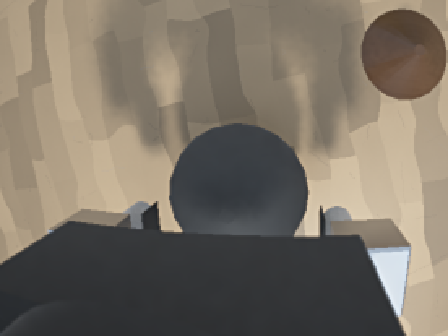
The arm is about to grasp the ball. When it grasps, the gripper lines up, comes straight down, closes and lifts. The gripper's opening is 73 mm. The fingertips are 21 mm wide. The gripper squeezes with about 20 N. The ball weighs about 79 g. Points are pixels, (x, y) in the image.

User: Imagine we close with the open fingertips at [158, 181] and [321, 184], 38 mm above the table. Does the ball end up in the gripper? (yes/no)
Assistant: yes
